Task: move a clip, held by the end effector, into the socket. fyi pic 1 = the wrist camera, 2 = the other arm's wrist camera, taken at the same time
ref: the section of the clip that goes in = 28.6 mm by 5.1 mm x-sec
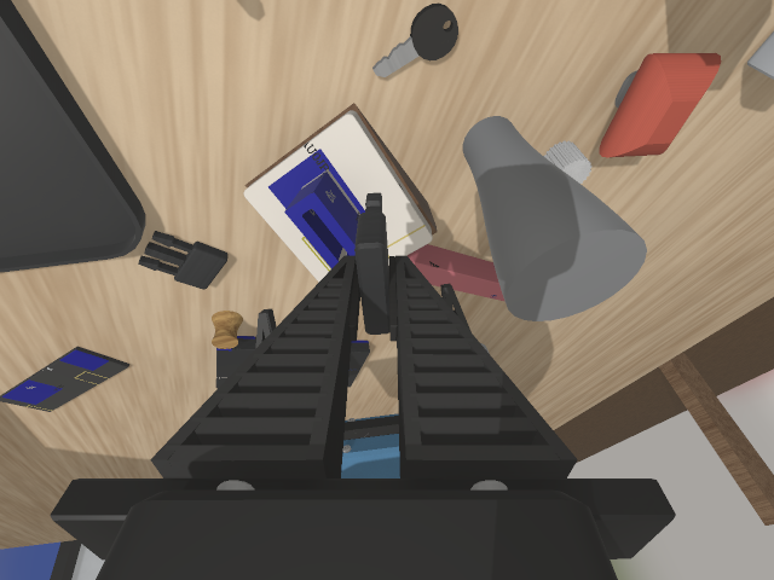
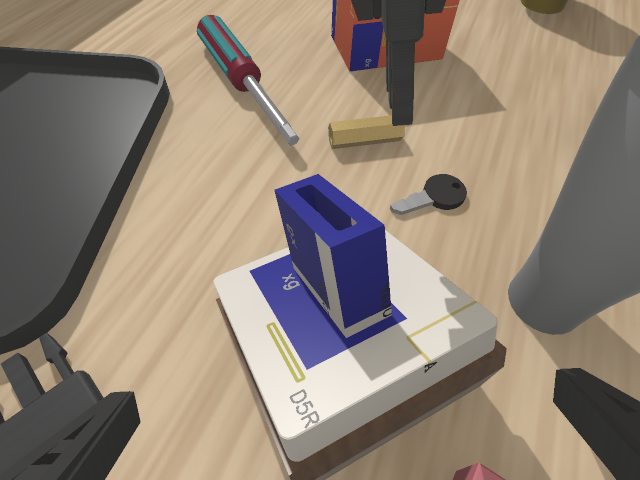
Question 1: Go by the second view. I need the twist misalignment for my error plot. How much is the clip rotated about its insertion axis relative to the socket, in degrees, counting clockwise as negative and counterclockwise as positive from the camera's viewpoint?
-30°

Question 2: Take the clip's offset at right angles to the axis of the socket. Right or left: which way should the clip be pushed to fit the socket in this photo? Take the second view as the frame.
It should be pushed to the left.

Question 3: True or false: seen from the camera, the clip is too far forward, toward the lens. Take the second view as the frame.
False

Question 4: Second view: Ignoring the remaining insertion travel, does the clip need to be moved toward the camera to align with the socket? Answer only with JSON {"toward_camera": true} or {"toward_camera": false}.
{"toward_camera": true}

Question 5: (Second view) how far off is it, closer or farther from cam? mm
farther, 13 mm

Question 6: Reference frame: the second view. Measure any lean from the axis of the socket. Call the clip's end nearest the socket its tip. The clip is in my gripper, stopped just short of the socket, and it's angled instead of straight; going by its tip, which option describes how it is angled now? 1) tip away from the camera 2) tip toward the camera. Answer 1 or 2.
1

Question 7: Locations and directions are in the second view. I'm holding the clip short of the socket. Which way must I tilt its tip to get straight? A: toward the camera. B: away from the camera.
A

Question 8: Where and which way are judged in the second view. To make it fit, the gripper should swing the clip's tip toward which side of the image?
Right

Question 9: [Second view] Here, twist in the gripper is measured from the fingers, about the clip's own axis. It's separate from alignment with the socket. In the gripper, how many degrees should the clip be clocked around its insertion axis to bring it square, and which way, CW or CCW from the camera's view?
4° CW

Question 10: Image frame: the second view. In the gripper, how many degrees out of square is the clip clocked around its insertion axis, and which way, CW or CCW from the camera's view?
4° CCW

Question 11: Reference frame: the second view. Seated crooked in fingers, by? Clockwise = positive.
-4°
